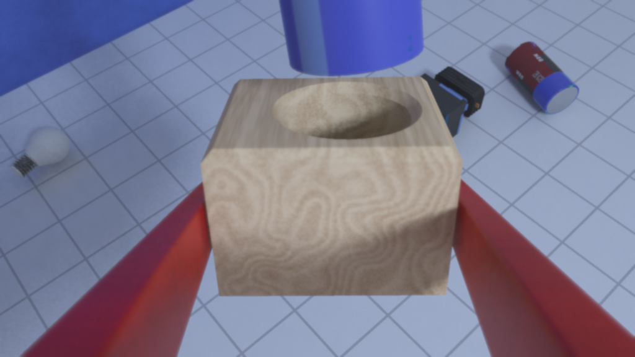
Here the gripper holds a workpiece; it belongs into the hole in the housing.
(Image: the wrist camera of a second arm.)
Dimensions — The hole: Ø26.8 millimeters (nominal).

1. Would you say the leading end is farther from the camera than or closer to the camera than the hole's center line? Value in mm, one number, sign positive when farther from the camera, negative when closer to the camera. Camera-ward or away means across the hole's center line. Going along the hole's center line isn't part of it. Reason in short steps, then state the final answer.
Leading end at (355, 55), hole at (346, 107)
Gap along the axis ≈ 11.3 mm
Pushed straight in, it lands at (355, 109)
Its miss has a component of 2.4 px closer to the camera
Scale that way ≈ 1.87 px/mm
Offset = 2.4 / 1.87 = 1.3 mm
Answer: -1.3
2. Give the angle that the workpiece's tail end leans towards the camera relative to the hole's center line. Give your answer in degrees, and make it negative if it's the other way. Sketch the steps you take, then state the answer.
If it were straight, the workpiece would be seen about 73° from end-on
It's seen about 75° from end-on
Its tail end leans 75 - 73 = 2° farther from the camera, so its leading end points closer to the camera
Answer: -2
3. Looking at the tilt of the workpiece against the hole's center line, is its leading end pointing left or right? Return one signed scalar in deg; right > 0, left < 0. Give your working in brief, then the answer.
Leading end at (355, 55)
10 mm back along its center line: (350, 2)
If it were straight, that would be at (356, 2)
The difference has a component of 6.6 px left
At about 5.4 px/mm, that's 6.6 / 5.4 = 1.2 mm
Its tail end leans asin(1.2 / 10) = 7° that way, so its leading end points right
Answer: 7
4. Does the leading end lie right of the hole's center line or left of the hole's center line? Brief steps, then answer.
Leading end at (355, 55), hole at (346, 107)
Gap along the axis ≈ 11.3 mm
Pushed straight in, it lands at (355, 109)
Its miss has a component of 8.6 px right
Scale that way ≈ 4.88 px/mm
Offset = 8.6 / 4.88 = 1.8 mm
Answer: right
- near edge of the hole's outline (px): (345, 134)
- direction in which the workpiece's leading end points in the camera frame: [0.14, 0.88, 0.46]
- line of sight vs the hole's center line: 68 degrees
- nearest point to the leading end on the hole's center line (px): (346, 53)
